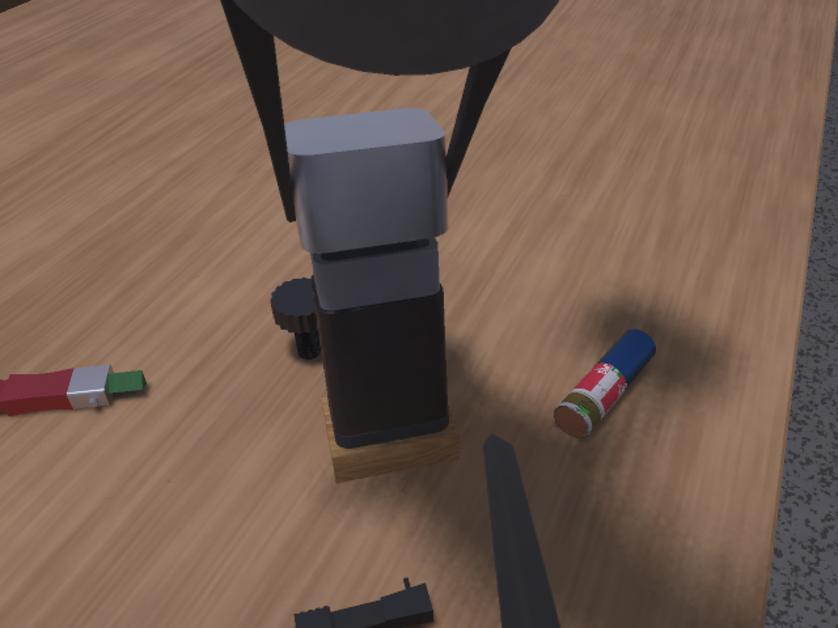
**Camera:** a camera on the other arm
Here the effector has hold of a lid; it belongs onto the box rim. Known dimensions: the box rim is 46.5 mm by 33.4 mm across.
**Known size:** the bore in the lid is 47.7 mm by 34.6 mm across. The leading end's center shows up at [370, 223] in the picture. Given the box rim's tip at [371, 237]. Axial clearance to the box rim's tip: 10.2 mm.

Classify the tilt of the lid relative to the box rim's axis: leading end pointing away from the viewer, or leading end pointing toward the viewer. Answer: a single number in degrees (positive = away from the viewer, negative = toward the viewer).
0
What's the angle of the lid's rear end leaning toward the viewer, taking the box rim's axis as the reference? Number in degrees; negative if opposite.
0
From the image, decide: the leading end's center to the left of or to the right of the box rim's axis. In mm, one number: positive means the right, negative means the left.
0
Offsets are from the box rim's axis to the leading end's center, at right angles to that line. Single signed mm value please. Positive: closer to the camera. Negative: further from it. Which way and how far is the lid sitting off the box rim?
9
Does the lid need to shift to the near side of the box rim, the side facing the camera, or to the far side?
far
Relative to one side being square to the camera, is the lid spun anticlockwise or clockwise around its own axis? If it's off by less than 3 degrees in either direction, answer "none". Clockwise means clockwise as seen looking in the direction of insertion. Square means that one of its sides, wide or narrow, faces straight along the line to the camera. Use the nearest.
anticlockwise
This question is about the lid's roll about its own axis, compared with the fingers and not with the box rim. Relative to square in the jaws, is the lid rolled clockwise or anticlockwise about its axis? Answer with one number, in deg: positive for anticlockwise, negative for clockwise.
0
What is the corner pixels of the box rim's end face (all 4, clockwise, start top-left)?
[306, 228], [421, 212], [440, 247], [314, 266]
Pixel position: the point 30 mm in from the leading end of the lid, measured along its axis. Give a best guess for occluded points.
[362, 143]
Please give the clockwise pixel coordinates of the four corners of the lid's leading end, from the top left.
[293, 211], [427, 194], [453, 235], [302, 256]
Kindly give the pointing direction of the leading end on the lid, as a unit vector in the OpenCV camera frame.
[0.04, 0.85, 0.53]
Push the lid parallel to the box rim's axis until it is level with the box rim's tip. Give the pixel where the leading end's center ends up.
[372, 248]
